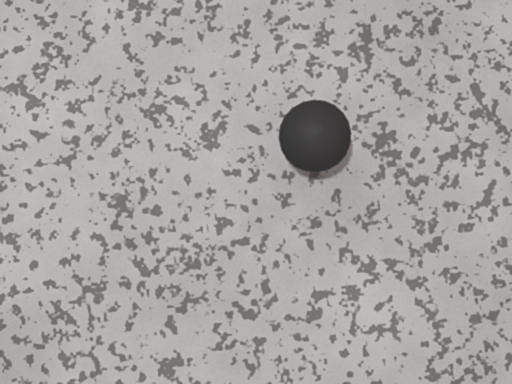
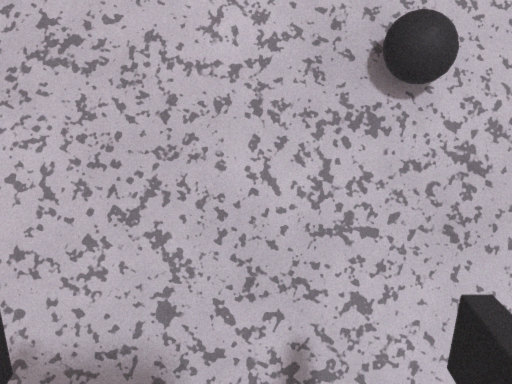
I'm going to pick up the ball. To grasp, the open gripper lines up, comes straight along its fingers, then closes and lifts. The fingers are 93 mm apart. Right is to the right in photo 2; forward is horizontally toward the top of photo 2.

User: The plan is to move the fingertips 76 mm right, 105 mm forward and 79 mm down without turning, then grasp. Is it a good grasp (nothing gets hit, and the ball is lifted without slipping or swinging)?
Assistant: Yes
